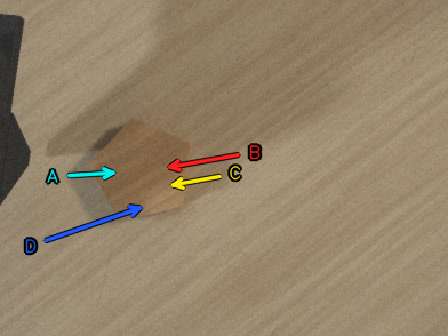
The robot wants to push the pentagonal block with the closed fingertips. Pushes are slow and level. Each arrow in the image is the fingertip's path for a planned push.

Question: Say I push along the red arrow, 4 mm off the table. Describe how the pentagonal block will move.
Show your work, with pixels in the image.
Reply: The push goes from [238, 154] to [169, 167].
In the image, it goes mostly left.
The center of mass is at [145, 170].
The push's line passes through the center of mass.
Pushing left, through the center of mass, slides it with almost no turn.
Answer: It slides along with almost no turn.
